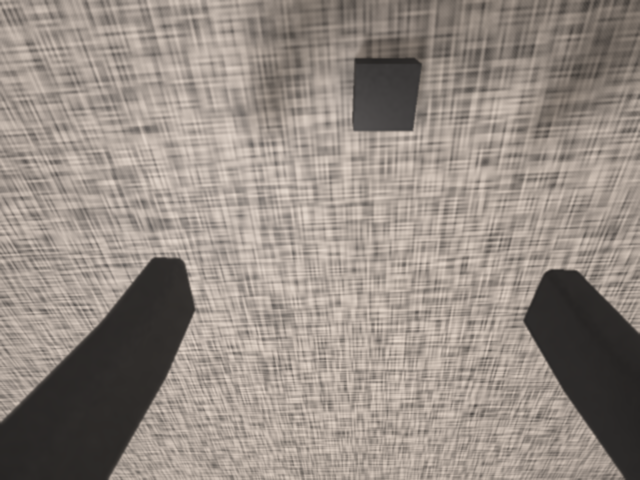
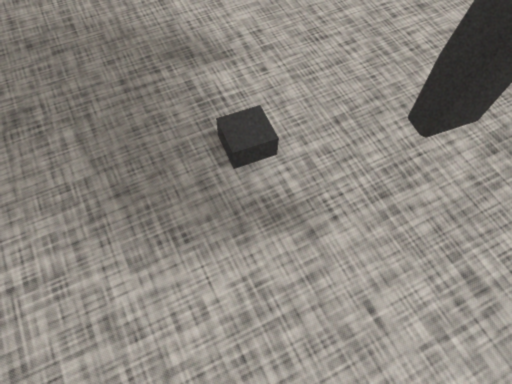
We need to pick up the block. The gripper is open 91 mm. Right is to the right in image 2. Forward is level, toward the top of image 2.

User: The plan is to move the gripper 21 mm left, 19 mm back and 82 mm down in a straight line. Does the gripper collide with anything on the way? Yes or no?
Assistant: Yes
